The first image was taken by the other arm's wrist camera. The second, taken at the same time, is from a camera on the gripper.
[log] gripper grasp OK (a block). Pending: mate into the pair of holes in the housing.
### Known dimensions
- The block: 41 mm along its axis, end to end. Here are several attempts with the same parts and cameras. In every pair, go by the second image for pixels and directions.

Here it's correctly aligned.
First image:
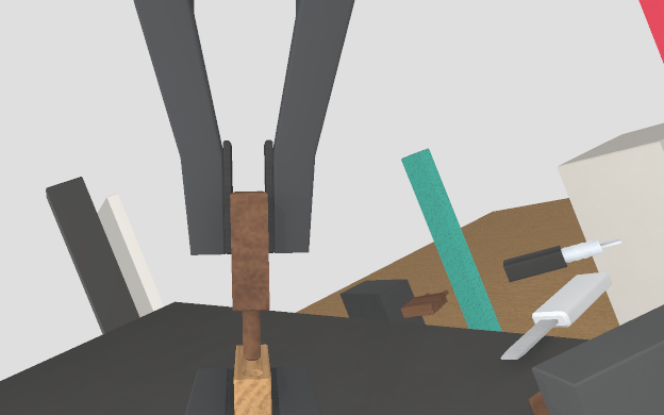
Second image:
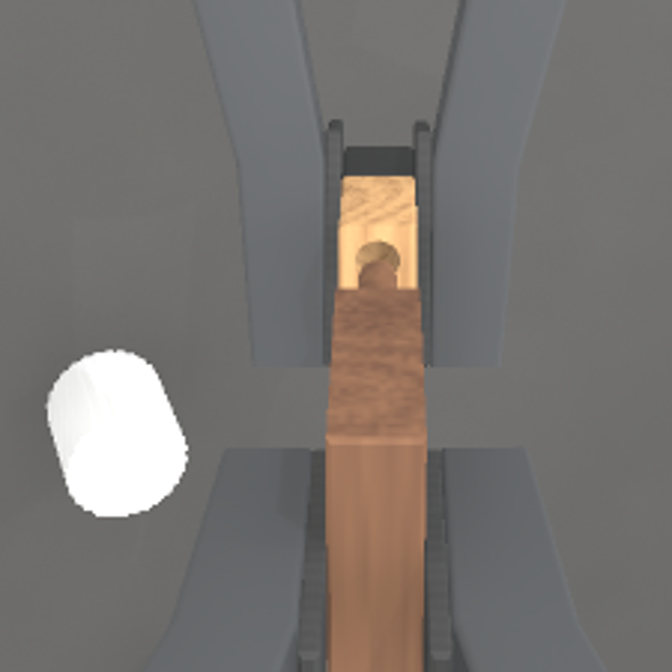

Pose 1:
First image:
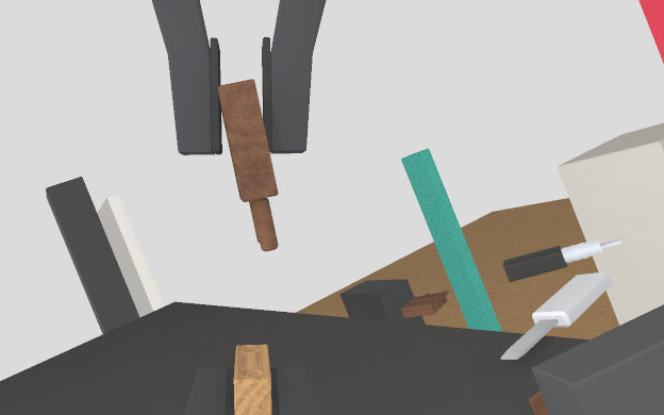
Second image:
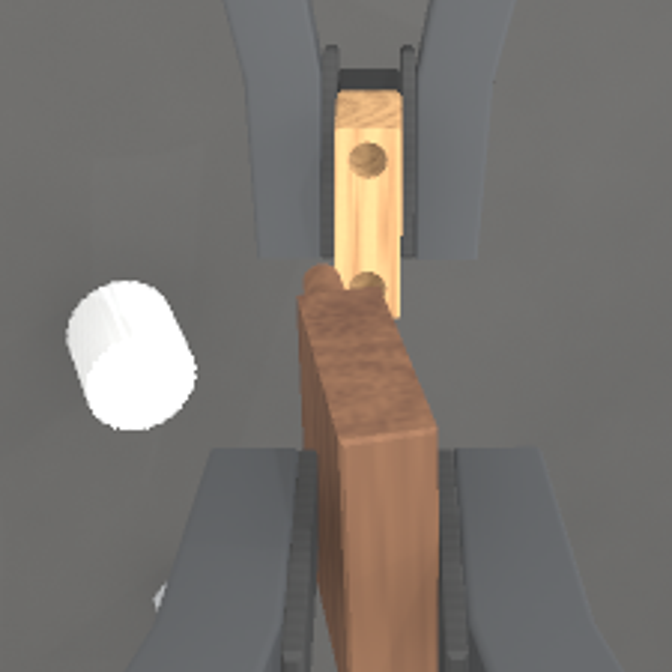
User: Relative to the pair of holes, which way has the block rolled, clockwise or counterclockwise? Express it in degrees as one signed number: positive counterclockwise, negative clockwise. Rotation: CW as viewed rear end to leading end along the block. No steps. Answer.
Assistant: 2
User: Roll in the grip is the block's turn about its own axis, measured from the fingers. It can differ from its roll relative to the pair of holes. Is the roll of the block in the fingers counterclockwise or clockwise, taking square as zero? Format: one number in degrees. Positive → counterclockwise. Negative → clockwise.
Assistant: 2
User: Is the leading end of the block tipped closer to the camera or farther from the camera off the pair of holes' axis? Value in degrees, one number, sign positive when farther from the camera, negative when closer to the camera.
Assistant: 1
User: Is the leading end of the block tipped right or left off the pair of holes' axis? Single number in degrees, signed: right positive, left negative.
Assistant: -11
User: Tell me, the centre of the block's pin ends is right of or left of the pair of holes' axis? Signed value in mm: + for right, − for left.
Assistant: -4.6
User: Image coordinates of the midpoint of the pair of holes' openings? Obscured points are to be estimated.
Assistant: [367, 225]
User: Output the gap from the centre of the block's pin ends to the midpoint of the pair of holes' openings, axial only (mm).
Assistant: 29.9 mm

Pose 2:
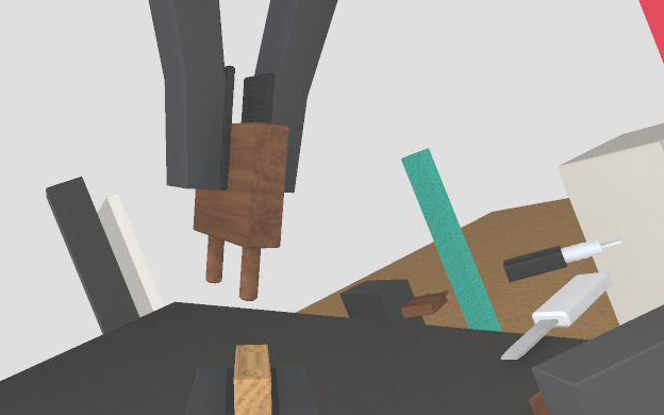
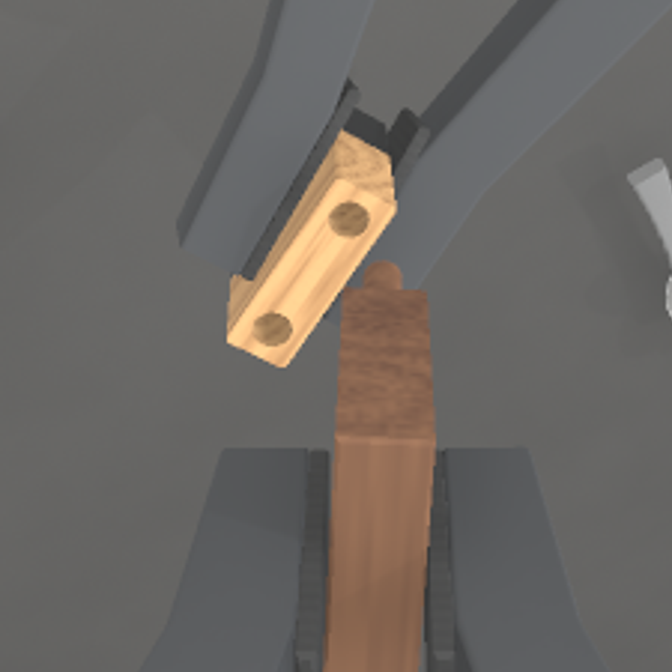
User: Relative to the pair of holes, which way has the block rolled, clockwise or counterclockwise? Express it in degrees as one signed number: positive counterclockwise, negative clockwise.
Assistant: 29
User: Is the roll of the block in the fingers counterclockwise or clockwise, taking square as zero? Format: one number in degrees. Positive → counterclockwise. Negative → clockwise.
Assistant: -3
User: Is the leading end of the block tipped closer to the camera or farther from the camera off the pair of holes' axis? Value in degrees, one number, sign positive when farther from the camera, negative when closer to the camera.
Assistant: 5
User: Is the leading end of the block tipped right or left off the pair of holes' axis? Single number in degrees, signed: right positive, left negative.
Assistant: 3
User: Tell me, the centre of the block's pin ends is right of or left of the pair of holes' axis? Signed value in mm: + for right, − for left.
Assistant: 7.7
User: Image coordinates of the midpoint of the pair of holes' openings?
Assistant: [310, 275]
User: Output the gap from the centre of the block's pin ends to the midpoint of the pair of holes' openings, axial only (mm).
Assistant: 19.9 mm

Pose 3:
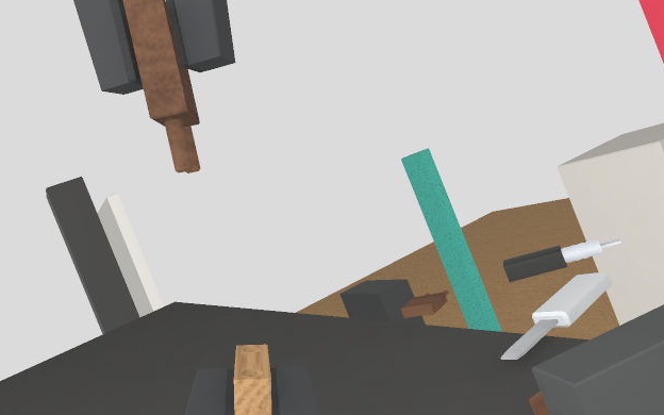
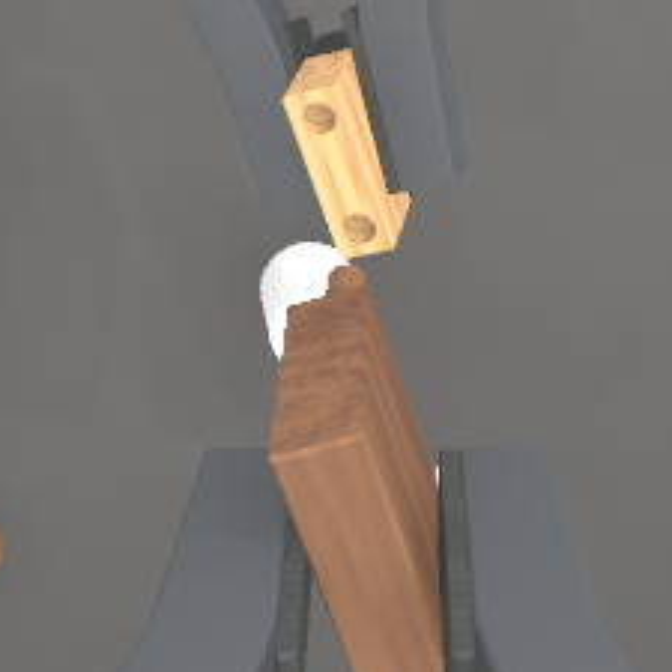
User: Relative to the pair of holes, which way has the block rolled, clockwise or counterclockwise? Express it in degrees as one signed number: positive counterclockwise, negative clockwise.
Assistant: 0
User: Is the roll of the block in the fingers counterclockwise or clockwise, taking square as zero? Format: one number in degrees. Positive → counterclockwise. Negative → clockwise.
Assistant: 18
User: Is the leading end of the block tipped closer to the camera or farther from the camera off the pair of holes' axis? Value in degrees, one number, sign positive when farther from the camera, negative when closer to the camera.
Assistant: 8
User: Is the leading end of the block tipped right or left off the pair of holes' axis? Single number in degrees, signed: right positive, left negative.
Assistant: -8
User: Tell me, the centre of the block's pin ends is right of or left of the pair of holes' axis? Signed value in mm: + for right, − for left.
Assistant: 12.0
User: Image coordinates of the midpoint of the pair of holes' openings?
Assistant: [339, 174]
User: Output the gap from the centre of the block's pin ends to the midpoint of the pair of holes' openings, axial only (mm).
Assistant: 49.7 mm
